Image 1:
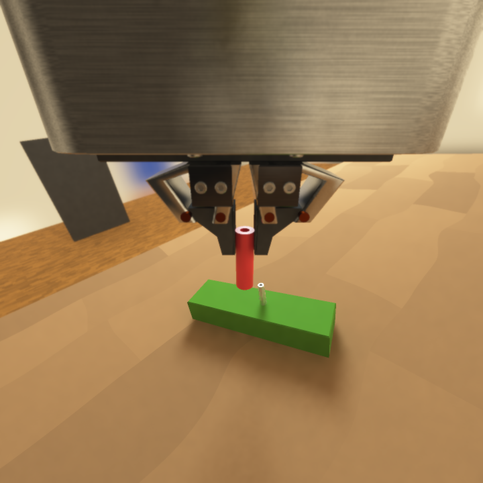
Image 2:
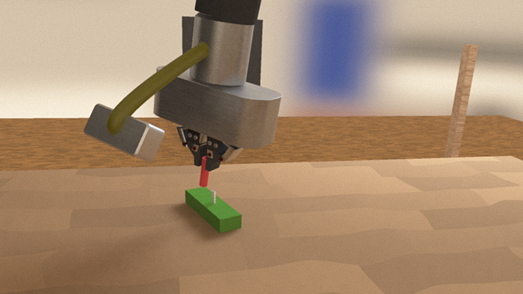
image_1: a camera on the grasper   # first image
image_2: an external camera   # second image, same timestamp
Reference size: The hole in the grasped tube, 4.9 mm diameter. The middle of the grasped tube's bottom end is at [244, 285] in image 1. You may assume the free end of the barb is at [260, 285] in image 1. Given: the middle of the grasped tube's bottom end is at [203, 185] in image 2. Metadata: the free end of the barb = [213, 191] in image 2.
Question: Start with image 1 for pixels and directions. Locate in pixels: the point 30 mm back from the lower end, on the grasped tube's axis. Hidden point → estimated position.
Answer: [244, 236]
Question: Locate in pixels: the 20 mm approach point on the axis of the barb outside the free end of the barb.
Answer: [257, 256]
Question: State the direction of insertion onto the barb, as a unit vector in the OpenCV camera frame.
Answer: [0.14, 0.87, 0.47]
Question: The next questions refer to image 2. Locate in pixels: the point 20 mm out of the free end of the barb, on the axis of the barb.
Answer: [214, 174]
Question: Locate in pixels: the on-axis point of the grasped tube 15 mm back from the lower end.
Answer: [204, 173]
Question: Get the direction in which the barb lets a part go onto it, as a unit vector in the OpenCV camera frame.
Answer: [-0.04, 0.96, 0.28]
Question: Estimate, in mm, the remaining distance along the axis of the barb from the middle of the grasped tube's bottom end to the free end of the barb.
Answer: 7.6 mm
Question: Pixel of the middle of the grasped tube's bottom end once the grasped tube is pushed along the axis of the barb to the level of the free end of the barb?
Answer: [203, 191]
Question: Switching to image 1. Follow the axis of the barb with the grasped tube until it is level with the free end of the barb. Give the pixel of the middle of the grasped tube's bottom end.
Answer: [246, 295]
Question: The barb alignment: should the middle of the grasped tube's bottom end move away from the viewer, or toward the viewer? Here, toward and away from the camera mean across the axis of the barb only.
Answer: away
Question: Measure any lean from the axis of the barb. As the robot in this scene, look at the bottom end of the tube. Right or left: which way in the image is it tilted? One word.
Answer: left
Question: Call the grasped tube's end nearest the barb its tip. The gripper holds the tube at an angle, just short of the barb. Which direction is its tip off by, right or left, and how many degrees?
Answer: Left, 8 degrees
